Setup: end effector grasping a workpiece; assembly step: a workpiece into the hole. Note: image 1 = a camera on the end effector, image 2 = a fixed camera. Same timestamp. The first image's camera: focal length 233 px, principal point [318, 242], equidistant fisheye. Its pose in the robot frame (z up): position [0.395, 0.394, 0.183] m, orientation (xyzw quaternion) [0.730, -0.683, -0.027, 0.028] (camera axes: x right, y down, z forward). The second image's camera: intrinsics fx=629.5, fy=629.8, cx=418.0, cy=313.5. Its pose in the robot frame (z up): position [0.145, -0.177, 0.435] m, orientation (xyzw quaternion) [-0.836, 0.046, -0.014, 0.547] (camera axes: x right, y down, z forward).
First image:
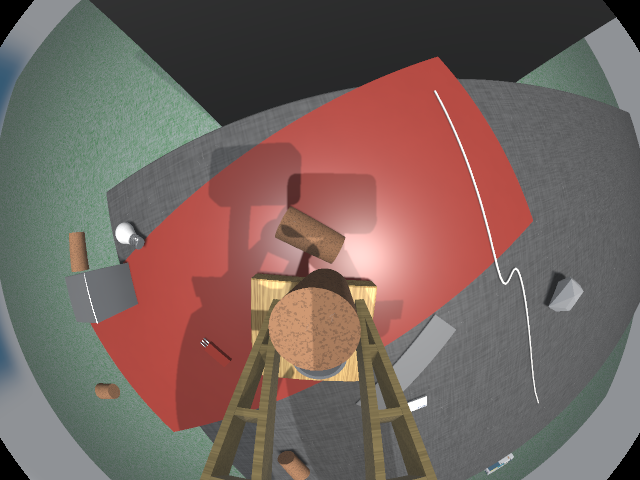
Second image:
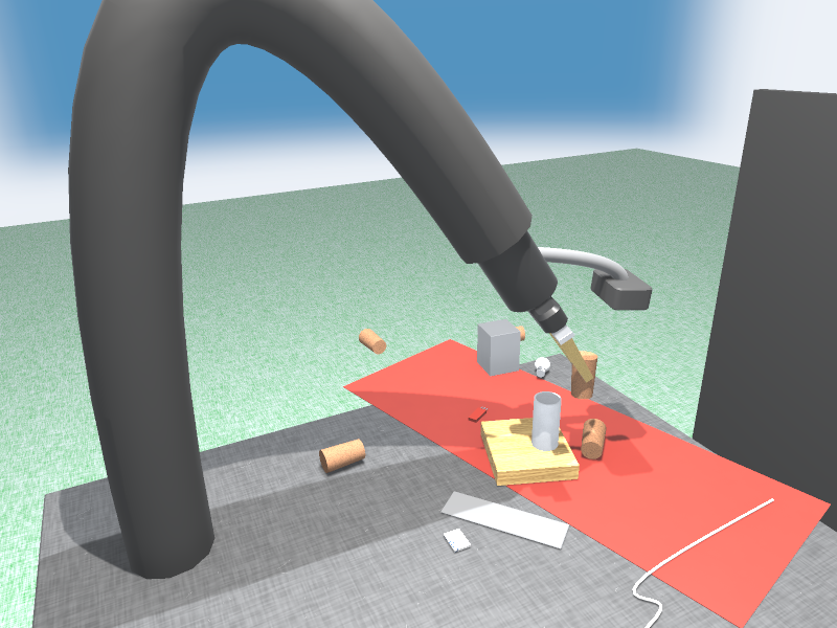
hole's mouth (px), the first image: [319, 358]
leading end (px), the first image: [324, 292]
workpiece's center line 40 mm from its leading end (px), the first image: [315, 325]
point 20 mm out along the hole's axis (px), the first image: [319, 381]
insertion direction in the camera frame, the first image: [0.00, -0.08, 1.00]
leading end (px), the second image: [581, 394]
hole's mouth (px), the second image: [547, 398]
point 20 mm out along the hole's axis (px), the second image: [548, 382]
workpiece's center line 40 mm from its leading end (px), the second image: [584, 360]
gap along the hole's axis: 1 mm
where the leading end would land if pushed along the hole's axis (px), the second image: [581, 395]
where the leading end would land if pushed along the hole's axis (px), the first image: [324, 291]
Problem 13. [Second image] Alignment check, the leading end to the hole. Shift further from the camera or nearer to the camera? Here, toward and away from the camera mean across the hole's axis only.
nearer
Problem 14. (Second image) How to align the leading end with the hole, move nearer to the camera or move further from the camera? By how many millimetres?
nearer, 12 mm
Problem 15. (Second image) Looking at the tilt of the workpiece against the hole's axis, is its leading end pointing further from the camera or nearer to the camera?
nearer
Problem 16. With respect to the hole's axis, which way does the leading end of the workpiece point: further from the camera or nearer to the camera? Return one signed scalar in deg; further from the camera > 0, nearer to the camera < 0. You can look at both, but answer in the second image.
-6
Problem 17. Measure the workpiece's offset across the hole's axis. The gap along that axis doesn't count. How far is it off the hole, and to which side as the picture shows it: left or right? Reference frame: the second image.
35 mm to the right
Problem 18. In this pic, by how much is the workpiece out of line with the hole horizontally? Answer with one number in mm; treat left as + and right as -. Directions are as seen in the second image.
-35 mm
